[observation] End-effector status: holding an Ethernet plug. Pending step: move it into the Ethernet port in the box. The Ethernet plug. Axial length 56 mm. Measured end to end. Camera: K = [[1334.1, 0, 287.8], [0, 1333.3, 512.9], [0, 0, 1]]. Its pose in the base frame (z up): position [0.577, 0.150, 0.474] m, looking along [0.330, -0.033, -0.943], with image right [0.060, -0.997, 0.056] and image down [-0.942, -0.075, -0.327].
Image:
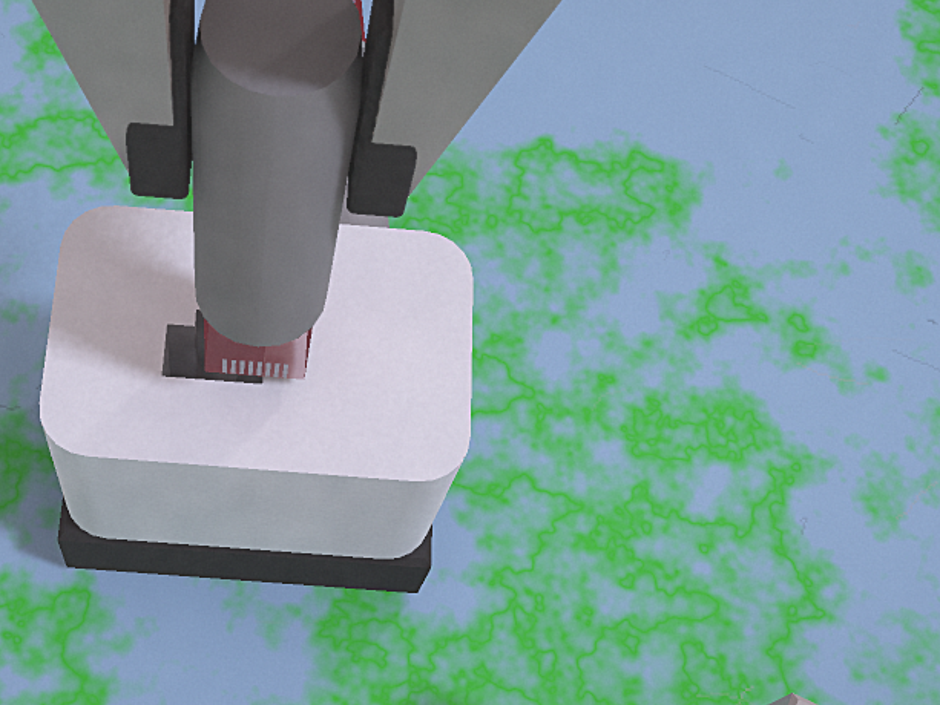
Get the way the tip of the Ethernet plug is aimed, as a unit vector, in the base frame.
[0.00, 0.00, -1.00]
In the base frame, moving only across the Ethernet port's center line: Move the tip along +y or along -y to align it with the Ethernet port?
+y
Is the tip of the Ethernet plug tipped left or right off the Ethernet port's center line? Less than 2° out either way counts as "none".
none
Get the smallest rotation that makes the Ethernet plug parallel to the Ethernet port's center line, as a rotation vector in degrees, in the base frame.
[0, 0, 0]
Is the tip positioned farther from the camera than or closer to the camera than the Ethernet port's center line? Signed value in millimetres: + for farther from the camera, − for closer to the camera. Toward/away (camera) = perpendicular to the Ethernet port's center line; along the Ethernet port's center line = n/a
-0.4
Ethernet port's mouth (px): (214, 353)
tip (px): (256, 350)
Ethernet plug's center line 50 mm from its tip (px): (276, 80)
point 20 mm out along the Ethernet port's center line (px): (215, 269)
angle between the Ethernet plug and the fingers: 0°
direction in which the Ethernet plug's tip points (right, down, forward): [-0.06, 0.33, 0.94]
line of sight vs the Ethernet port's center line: 26°
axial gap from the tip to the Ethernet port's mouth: 2.0 mm
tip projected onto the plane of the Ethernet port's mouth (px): (255, 358)
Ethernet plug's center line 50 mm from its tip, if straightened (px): (276, 80)
